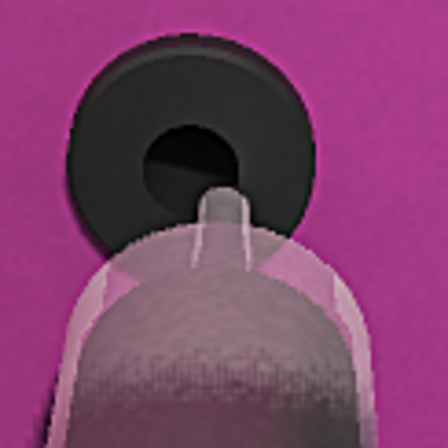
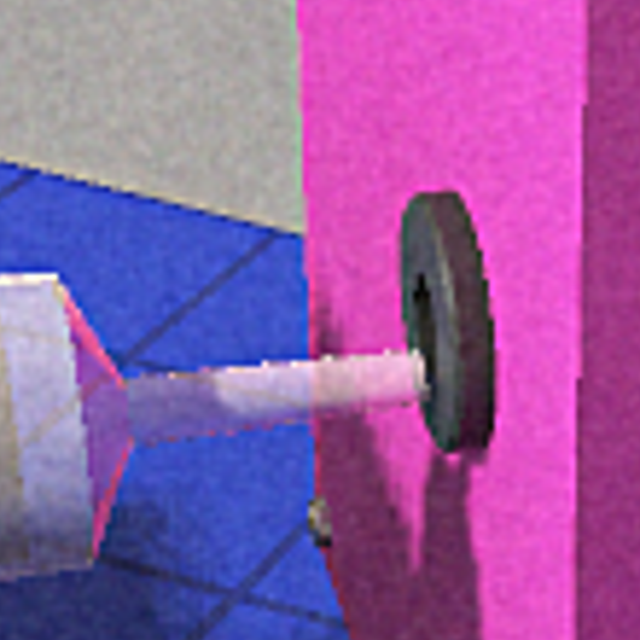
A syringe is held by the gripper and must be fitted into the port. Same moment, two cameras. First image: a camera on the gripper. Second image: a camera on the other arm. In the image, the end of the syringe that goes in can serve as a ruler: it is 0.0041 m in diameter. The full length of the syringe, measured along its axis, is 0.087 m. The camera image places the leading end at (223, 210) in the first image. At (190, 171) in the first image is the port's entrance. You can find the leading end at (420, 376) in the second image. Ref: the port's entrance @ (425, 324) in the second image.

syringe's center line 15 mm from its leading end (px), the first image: (219, 319)
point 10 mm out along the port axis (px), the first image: (185, 239)
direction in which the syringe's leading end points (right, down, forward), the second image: [0.91, -0.12, 0.39]
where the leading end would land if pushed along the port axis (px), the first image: (224, 205)
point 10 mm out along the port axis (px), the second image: (259, 343)
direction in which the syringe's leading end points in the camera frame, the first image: [0.02, -0.61, 0.79]
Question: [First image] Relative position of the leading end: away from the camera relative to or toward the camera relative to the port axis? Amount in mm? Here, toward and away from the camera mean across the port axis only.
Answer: 2.2 mm away
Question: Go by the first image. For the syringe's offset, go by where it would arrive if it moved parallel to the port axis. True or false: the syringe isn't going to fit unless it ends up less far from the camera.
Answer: True
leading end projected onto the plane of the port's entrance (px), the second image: (433, 375)
